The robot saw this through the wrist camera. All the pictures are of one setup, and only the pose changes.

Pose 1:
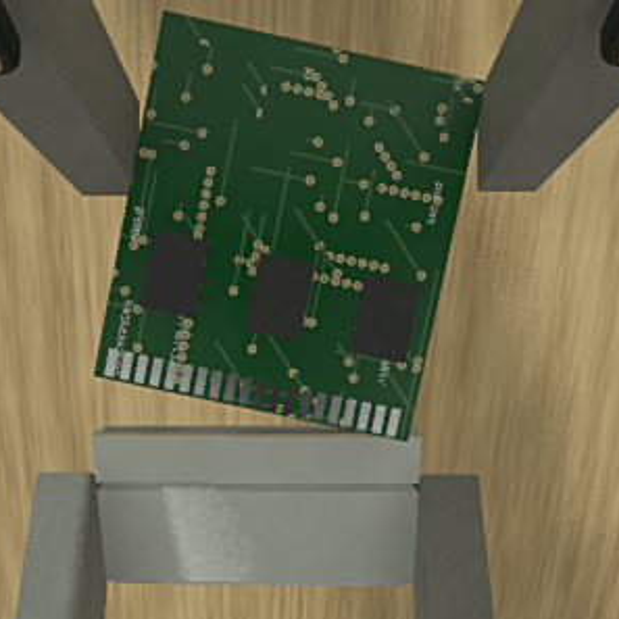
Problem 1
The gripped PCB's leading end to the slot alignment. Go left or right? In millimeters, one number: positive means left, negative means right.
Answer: -0.6
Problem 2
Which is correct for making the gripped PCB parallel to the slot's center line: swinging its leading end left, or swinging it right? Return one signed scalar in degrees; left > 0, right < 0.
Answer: -13
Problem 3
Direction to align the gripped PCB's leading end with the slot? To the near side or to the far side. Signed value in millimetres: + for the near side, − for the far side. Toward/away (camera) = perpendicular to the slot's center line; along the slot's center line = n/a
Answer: -5.2
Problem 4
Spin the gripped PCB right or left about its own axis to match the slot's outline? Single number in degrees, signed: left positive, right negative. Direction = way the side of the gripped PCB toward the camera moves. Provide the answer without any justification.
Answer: 1
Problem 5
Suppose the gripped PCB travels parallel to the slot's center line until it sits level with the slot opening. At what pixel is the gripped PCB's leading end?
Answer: [252, 442]
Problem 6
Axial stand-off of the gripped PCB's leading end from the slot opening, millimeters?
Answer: 4.7 mm

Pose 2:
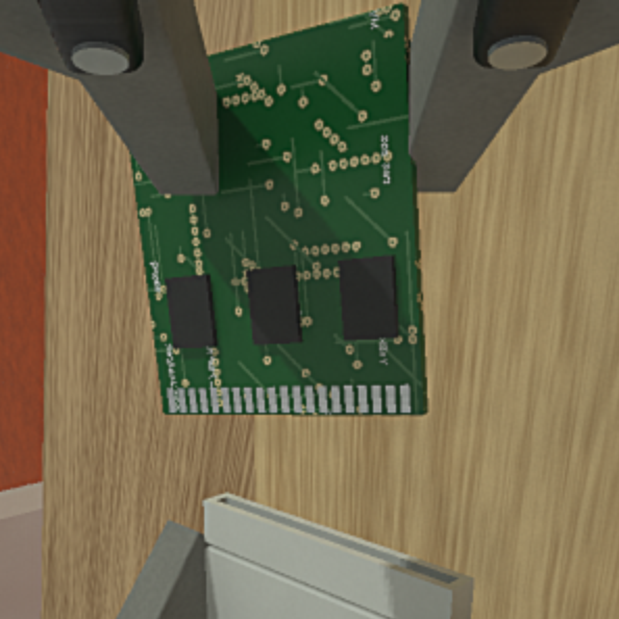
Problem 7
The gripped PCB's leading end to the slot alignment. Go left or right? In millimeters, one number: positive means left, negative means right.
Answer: -5.8
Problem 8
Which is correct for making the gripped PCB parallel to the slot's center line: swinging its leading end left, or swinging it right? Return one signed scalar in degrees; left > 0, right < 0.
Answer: 6
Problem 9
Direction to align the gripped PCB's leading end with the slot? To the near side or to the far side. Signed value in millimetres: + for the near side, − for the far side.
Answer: 5.2
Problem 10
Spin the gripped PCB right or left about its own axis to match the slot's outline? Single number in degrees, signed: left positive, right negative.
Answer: 13
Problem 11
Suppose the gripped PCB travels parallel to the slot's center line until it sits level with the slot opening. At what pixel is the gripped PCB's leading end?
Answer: [284, 520]
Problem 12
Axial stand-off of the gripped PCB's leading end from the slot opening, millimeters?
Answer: 16.1 mm

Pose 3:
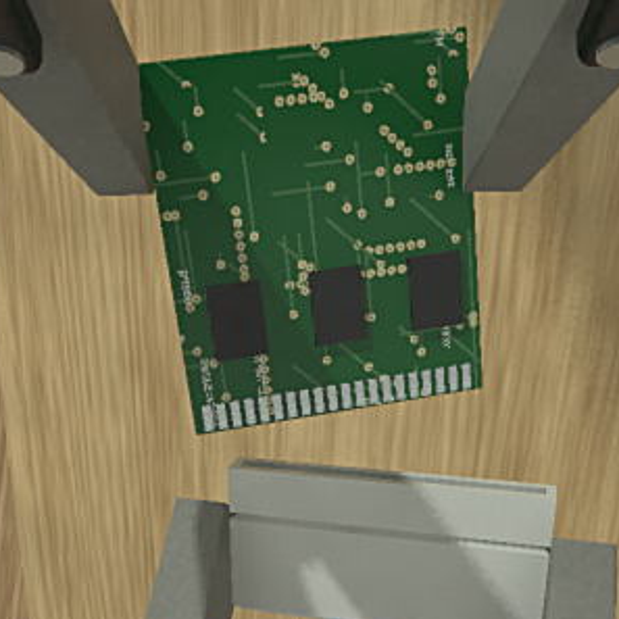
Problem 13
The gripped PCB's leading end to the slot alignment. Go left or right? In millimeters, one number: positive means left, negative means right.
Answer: -6.7
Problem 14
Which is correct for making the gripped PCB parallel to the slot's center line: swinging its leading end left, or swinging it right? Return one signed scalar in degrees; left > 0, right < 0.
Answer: 7
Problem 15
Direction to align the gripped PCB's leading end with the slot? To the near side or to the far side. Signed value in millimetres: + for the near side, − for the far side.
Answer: 5.8
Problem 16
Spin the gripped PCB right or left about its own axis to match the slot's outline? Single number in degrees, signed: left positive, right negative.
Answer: 26
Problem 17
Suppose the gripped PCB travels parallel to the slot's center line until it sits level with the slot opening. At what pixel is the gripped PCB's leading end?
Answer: [340, 461]
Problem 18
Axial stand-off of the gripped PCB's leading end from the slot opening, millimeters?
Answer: 7.8 mm
